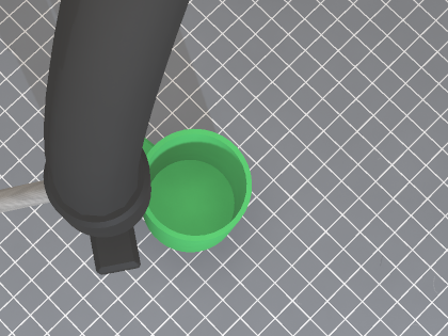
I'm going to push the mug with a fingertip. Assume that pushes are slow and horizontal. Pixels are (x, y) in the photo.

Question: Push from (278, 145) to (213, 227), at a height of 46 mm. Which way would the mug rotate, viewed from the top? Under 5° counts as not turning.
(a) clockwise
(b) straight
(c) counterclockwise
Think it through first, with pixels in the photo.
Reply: In the photo, it goes mostly down.
The center of mass is at (185, 190).
The push's line passes right of the center of mass.
Pushing down, right of the center of mass, turns it clockwise.
Answer: a
